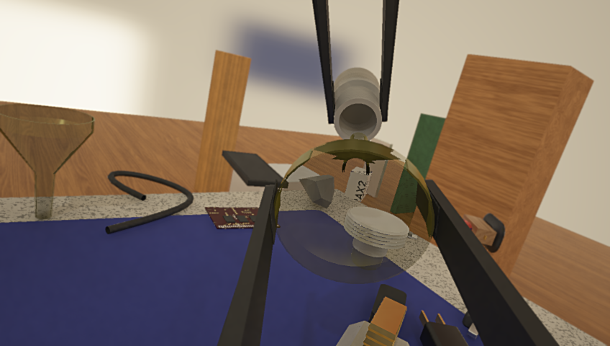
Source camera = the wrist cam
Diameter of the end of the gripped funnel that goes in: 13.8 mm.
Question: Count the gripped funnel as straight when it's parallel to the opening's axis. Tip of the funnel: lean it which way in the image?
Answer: Left
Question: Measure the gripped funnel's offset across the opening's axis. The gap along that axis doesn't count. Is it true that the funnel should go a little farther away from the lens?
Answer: No
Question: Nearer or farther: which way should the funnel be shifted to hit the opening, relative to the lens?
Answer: Nearer
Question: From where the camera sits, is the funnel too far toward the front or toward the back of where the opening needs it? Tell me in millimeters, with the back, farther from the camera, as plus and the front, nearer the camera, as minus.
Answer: +4.9 mm
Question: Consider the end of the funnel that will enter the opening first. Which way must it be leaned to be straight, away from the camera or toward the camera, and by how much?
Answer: Toward the camera, 2°
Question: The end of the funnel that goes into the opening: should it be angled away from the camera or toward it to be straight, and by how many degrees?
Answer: Toward the camera, 2°
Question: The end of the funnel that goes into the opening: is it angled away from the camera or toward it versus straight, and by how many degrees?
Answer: Away from the camera, 2°
